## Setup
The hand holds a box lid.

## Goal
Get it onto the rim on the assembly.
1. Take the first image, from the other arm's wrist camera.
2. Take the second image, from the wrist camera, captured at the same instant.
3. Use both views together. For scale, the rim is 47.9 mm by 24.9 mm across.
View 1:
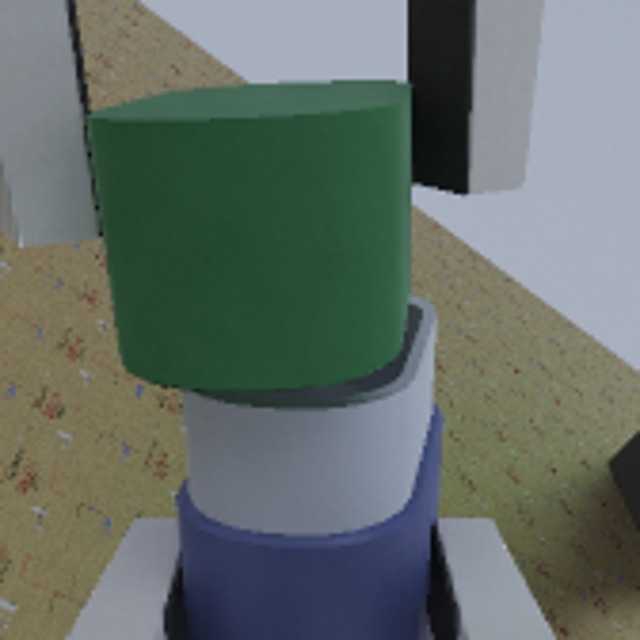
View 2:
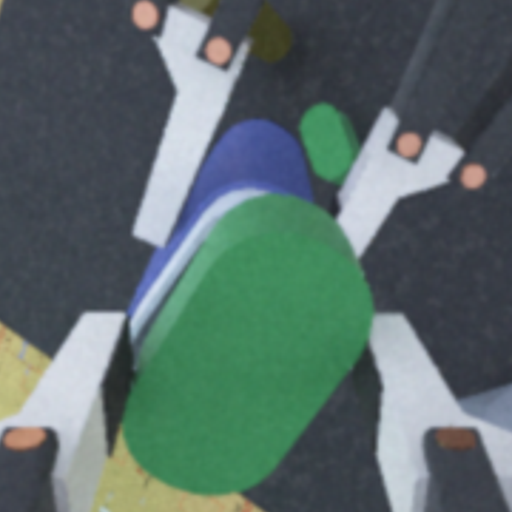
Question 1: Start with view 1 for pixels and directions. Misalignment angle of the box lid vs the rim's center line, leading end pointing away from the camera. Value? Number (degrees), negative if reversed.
-0.3
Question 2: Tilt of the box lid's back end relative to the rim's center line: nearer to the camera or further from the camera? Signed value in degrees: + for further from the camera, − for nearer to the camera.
+0.3
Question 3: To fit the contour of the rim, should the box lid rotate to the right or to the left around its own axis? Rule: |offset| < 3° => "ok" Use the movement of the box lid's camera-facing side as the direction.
Left
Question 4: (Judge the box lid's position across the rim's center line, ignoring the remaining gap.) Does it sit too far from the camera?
No.
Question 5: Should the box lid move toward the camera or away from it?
away
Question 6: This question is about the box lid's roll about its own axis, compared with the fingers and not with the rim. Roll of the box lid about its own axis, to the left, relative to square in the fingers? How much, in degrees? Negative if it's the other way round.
+31.3
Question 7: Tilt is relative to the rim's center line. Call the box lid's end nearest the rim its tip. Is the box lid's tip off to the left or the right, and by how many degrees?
The right, 1.6°
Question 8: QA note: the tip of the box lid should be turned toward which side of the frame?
Left
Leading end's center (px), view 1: [281, 317]
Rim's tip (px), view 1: [320, 337]
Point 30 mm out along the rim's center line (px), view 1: [318, 47]
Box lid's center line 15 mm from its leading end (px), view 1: [272, 174]
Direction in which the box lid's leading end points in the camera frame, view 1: [0.04, 0.87, 0.48]
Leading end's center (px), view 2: [243, 319]
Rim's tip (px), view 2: [216, 318]
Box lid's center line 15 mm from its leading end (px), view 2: [243, 355]
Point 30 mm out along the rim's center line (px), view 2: [203, 394]
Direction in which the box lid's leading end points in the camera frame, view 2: [-0.01, -0.44, 0.90]
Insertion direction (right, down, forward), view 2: [0.02, -0.43, 0.90]
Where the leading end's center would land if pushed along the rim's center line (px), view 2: [244, 312]
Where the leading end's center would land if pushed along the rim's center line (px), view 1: [281, 346]
